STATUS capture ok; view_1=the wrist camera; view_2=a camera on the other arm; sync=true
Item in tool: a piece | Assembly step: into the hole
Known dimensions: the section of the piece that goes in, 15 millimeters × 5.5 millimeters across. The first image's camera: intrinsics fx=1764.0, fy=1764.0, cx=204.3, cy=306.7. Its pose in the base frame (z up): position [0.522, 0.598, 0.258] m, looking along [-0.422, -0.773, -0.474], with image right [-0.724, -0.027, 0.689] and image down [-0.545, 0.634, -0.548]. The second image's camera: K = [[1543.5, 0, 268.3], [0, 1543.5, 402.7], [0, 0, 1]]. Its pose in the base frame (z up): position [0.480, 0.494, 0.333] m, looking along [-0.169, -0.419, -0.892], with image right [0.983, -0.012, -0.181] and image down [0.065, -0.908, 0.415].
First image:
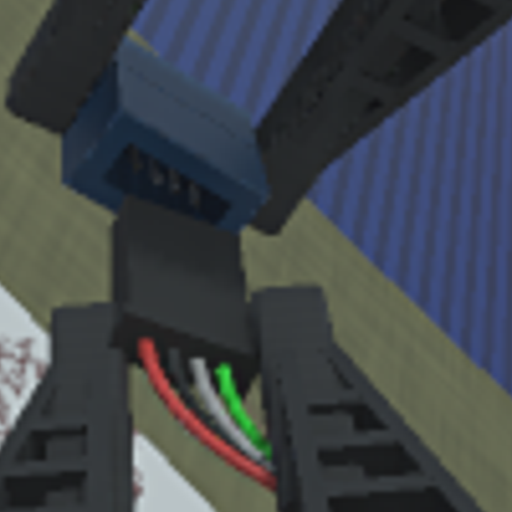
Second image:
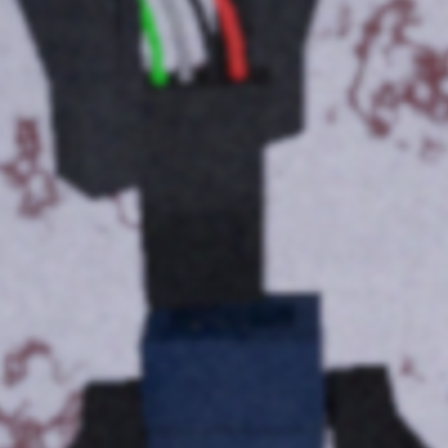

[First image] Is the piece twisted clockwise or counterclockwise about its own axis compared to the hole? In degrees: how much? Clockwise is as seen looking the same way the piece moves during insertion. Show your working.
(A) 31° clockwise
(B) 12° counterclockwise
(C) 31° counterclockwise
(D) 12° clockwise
Across its tip, its midline runs from (117, 211) to (230, 252)
Matched to the hole, that would run from (123, 201) to (224, 262)
So it's rolled about 12° counterclockwise
So: B
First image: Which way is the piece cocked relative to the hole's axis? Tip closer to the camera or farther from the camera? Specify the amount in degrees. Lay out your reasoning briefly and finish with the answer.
If it were straight, the piece would be seen about 30° from end-on
It's seen about 28° from end-on
Its tail end leans 30 - 28 = 2° closer to the camera, so its tip points farther from the camera
So: Farther, 2°
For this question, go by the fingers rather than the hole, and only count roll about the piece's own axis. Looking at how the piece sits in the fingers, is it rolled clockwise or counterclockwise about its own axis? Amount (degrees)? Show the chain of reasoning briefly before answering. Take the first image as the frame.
Across its tip, its midline runs from (117, 211) to (230, 252)
Square in the fingers, that would run from (113, 237) to (235, 226)
So it's rolled about 28° clockwise
So: Clockwise, 28°
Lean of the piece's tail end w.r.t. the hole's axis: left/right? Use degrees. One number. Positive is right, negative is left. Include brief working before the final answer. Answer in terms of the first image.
Tip at (174, 232)
20 mm back along its center line: (181, 316)
If it were straight, that would be at (187, 320)
The difference has a component of 5.6 px left
At about 8.87 px/mm, that's 5.6 / 8.87 = 0.6 mm
Its tail end leans asin(0.6 / 20) = 2° that way, so its tip points right
So: -2
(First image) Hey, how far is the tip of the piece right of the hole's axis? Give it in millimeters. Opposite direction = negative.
0.1
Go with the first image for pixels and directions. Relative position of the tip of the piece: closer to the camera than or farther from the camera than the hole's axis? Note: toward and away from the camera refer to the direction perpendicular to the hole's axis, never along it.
Farther
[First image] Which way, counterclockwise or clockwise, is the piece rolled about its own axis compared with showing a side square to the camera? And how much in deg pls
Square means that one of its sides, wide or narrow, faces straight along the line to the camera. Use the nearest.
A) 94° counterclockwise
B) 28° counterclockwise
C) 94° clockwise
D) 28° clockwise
D
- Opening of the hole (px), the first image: (167, 192)
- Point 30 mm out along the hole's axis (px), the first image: (187, 326)
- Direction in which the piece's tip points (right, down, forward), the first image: [-0.05, -0.51, 0.86]
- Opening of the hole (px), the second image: (231, 315)
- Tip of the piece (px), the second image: (203, 296)
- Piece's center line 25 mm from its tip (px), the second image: (199, 109)
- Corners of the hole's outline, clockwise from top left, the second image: (171, 303), (296, 302), (294, 327), (166, 329)
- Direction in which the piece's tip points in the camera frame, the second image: [0.00, 0.82, 0.57]
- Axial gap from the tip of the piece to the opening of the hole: 0.5 mm
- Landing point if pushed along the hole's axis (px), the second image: (204, 299)
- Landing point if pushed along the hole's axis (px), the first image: (174, 230)
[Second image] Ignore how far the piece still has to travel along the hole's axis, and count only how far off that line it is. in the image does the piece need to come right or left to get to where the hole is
right
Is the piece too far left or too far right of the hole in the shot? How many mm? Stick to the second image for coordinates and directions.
Left, 3.3 mm
